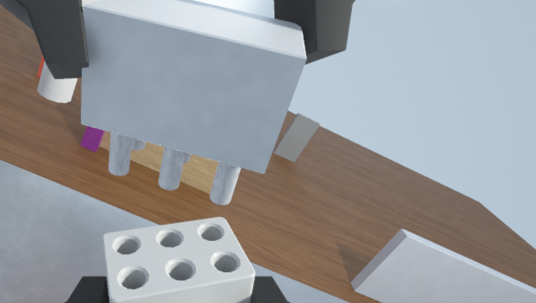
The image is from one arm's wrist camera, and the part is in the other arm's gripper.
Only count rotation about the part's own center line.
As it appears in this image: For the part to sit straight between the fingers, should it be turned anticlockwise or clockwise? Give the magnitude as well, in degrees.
anticlockwise, 28°
